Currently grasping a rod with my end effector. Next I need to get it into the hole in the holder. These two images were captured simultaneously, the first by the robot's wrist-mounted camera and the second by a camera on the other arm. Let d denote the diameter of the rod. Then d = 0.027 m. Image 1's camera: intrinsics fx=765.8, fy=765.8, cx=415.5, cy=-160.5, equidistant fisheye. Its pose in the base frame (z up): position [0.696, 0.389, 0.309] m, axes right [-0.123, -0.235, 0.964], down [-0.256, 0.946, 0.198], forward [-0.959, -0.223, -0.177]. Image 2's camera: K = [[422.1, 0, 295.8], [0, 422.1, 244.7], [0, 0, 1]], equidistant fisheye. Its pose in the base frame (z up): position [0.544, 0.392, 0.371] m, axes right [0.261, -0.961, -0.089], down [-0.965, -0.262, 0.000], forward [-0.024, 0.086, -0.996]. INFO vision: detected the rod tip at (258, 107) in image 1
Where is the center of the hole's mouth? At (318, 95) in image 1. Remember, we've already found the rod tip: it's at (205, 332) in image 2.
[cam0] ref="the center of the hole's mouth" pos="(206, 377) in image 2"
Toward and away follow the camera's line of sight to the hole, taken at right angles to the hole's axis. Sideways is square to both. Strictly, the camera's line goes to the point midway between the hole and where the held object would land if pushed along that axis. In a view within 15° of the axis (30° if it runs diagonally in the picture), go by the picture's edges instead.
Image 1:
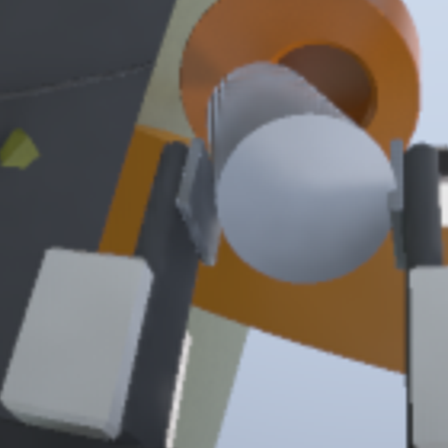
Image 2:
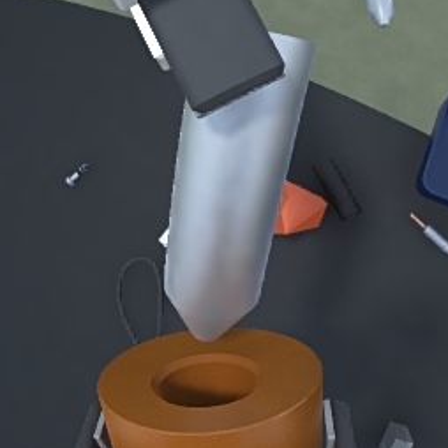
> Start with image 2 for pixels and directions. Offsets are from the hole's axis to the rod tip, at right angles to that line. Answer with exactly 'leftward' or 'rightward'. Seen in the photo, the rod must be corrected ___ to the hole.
leftward
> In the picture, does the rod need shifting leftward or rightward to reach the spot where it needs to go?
It needs shifting leftward.
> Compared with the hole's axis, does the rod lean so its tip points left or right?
left
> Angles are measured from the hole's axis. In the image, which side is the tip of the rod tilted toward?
Left
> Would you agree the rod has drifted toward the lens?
No
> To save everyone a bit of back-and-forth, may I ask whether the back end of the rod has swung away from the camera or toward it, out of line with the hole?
Toward
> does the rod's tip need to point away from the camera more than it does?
no
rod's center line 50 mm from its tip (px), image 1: (280, 151)
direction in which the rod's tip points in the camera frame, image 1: [-0.29, 0.17, 0.94]
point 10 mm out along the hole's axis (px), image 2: (202, 344)
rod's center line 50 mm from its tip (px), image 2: (230, 172)
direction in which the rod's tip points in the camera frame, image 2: [-0.22, 0.88, 0.43]
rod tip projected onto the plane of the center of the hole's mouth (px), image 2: (208, 355)
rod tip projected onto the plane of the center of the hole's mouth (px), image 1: (263, 96)
